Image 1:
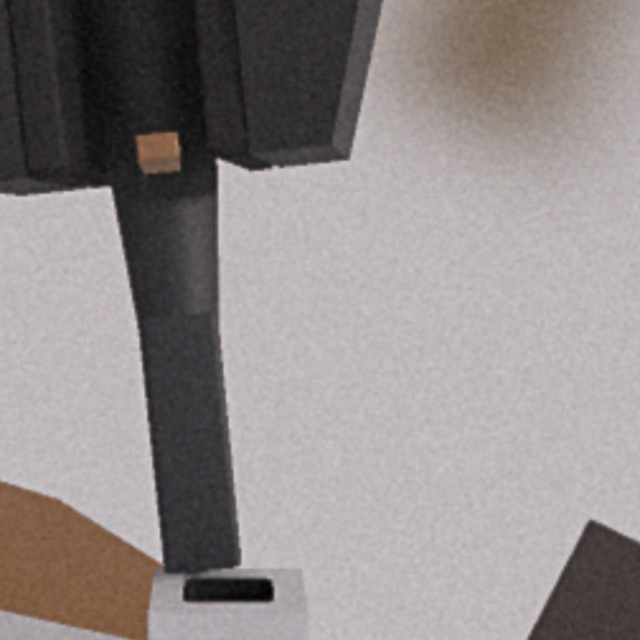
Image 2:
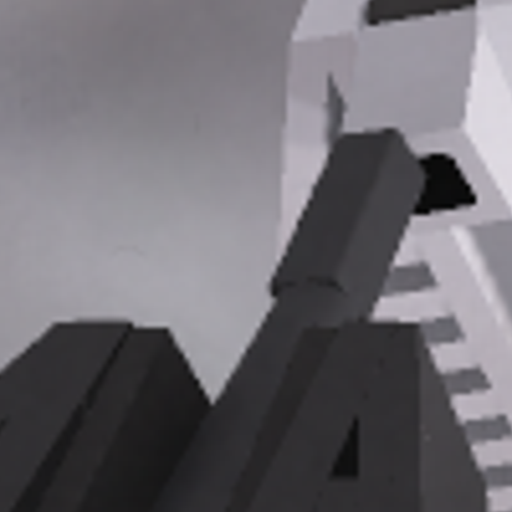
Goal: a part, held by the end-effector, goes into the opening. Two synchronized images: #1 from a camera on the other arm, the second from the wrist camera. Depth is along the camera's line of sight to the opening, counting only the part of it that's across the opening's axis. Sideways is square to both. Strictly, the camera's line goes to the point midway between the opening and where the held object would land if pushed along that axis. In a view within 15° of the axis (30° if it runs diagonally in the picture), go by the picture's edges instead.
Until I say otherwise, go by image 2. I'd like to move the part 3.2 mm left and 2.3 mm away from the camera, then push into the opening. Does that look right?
Not yet. That move goes the wrong way. Tilt the part's back end 7.5° right, pivoting on its tip. Move the part 3.2 mm right and 2.3 mm away from the camera. Then guide it straight in.

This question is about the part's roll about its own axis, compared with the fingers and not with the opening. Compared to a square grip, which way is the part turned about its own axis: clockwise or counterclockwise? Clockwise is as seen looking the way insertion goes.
counterclockwise

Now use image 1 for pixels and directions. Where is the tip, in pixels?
(203, 564)

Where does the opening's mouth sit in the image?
(228, 590)

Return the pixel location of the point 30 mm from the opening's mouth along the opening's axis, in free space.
(228, 35)

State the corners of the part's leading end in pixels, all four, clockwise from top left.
(165, 561), (240, 553), (242, 567), (164, 575)

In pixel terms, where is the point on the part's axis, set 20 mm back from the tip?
(168, 220)

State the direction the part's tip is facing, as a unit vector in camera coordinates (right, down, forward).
[0.10, 0.97, 0.23]

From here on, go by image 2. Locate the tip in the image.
(382, 156)

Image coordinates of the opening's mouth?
(428, 184)

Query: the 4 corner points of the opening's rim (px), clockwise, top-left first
(374, 164), (449, 151), (481, 204), (409, 217)

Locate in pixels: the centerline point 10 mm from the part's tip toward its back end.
(340, 256)

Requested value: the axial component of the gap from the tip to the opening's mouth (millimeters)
0.5

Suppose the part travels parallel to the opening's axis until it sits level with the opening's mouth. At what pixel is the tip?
(383, 151)

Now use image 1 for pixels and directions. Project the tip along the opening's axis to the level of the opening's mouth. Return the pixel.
(203, 573)

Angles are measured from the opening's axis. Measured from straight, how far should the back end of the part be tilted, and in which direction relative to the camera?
5.5°, toward the camera

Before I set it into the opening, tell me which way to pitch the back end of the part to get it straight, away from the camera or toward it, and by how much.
Toward the camera by 5.5°

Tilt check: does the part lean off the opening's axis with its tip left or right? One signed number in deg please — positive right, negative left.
5.5
